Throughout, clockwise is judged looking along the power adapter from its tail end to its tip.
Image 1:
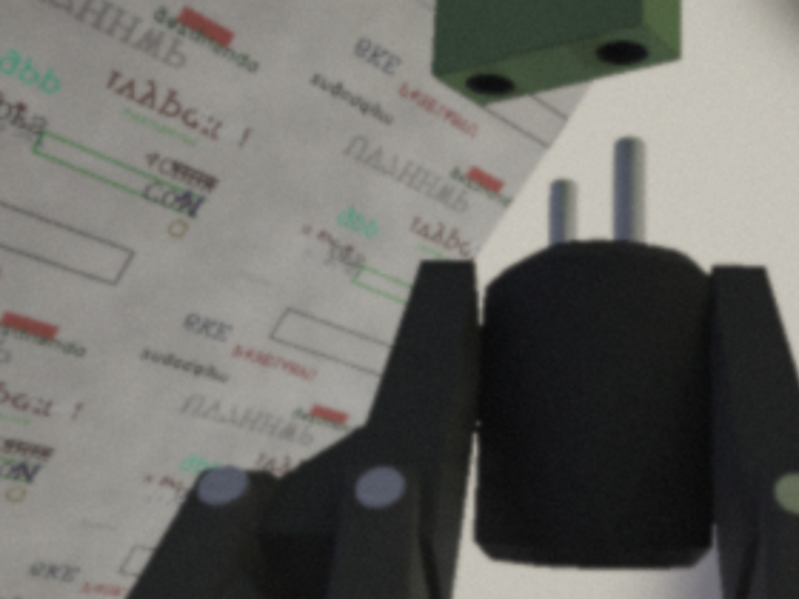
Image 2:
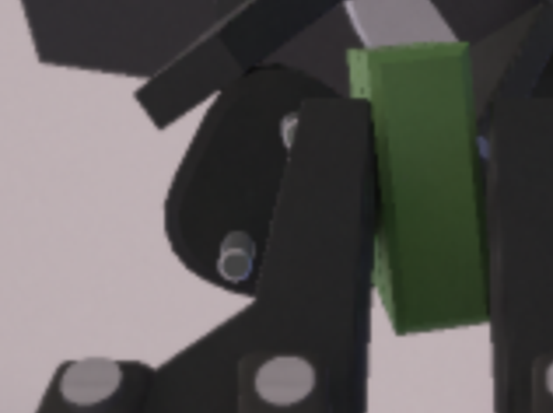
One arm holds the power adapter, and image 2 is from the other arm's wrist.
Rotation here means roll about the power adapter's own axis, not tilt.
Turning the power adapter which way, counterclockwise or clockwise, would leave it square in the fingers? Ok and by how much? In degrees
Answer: counterclockwise, 28.3°

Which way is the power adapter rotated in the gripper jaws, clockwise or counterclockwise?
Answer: clockwise

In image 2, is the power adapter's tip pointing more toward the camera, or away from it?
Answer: toward
